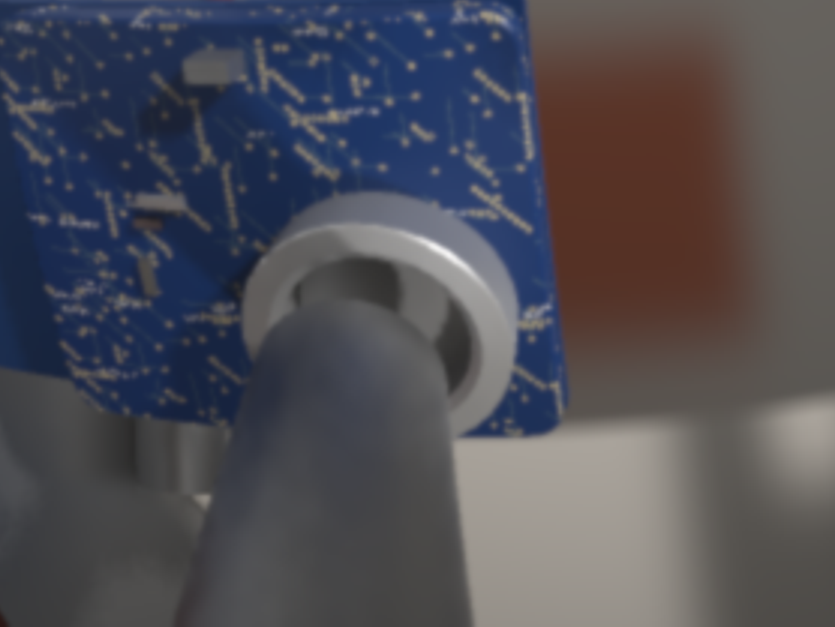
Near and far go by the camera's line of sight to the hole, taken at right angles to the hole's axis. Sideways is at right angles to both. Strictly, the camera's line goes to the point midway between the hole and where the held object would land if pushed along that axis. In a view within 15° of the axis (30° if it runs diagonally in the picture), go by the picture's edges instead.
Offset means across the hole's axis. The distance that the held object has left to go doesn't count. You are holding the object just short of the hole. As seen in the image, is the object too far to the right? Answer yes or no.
No
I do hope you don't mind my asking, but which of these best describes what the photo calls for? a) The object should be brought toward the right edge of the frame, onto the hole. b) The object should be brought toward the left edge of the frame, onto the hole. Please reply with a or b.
a
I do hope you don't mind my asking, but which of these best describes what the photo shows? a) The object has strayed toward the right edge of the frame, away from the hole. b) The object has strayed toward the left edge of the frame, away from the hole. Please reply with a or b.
b
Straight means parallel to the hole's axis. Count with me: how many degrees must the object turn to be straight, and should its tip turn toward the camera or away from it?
9.0 degrees, toward the camera.
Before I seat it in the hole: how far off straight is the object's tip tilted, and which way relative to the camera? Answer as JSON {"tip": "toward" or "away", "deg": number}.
{"tip": "away", "deg": 9.0}
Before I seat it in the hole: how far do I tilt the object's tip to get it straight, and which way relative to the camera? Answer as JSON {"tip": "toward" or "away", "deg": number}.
{"tip": "toward", "deg": 9.0}
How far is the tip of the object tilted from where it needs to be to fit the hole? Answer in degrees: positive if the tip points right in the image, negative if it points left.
-6.6°
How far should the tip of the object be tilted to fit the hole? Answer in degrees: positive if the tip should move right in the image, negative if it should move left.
+6.6°
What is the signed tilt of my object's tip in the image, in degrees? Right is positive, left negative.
-6.6°
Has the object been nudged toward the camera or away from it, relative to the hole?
Away from it
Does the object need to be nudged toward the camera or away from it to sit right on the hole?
Toward it
